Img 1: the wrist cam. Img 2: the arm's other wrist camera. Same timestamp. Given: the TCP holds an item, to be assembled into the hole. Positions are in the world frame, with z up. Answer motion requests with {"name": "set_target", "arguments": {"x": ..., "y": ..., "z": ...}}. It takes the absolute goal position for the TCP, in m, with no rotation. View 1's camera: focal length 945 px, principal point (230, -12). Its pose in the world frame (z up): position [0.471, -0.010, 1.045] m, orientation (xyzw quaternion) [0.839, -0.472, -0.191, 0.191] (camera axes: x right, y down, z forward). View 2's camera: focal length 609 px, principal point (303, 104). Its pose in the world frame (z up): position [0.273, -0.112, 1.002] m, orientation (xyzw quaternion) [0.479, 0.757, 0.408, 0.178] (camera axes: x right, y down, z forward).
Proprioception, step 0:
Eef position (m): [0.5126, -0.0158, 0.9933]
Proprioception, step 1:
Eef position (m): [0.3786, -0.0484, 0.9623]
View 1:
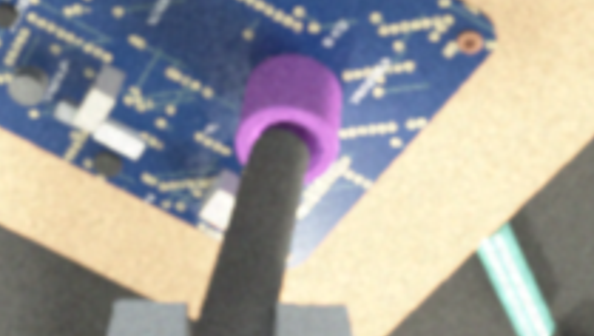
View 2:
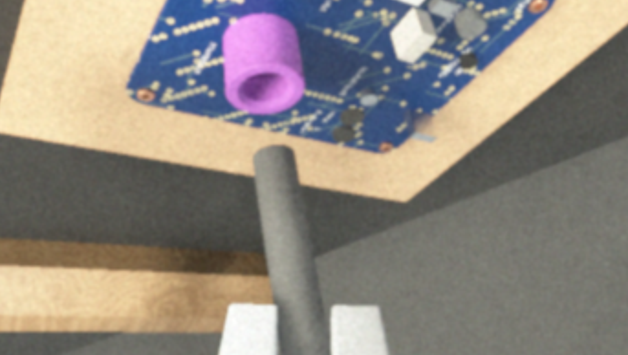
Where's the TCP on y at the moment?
-0.0484 m
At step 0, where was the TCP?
[0.5126, -0.0158, 0.9933]
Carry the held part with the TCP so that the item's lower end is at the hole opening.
{"name": "set_target", "arguments": {"x": 0.3712, "y": -0.0528, "z": 0.9504}}
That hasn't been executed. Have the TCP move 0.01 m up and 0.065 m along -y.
{"name": "set_target", "arguments": {"x": 0.3786, "y": -0.1134, "z": 0.9723}}
